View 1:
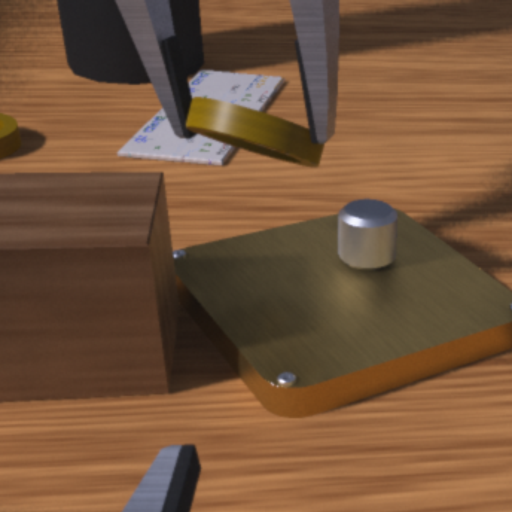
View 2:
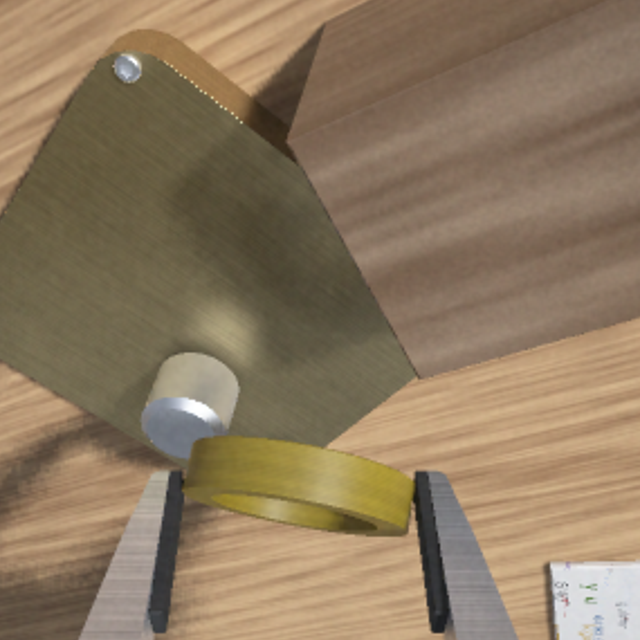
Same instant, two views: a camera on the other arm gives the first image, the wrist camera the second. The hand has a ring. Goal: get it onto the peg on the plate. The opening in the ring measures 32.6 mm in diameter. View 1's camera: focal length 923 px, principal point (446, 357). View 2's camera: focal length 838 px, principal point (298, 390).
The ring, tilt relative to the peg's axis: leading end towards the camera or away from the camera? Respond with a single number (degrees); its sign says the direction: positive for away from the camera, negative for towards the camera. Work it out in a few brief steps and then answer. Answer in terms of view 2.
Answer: If it were straight, the ring would be seen about 49° from end-on
It's seen about 80° from end-on
Its back end leans 80 - 49 = 31° away from the camera, so its leading end points towards the camera
Answer: -31

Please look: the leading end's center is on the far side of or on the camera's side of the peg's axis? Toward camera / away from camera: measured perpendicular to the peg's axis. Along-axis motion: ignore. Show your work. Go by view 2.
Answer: View 2: leading end at (303, 466), peg at (181, 434)
View 1: leading end at (253, 147), peg at (368, 209)
Let g be the gap along the axis, d the offset away from view 2's camera, and s the offset to the right in view 2
s ≈ 27.0 mm
In view 2 it looks -1.7 mm out along the axis: 0.75 g + 0.66 d - 0.06 s = -1.7
In view 1 it looks -38.0 mm across the axis (right is positive): 0.58 d - 0.81 s = -38.0
Solving: g = 24.4 mm, d = -27.8 mm
Answer: camera's side

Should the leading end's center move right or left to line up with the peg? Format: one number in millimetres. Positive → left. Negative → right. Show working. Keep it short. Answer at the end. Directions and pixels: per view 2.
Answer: Leading end at (303, 466), peg at (181, 434)
Gap along the axis ≈ 24.0 mm
Pushed straight on, it lands at (318, 384)
Its miss has a component of 119.0 px right
Scale that way ≈ 4.41 px/mm
Offset = 119.0 / 4.41 = 27.0 mm
Answer: 27.0
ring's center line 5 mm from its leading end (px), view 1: (256, 132)
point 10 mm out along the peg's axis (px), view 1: (368, 182)
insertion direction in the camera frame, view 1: [-0.06, 0.83, 0.56]
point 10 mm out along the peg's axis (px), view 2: (170, 465)
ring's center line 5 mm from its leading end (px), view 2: (298, 491)
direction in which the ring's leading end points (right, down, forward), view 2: [0.18, -0.95, 0.26]
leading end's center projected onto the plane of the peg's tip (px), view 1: (257, 214)

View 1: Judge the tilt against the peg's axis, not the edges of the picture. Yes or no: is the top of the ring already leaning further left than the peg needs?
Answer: no

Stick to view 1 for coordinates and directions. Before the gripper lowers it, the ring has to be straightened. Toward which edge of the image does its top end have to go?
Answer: Left
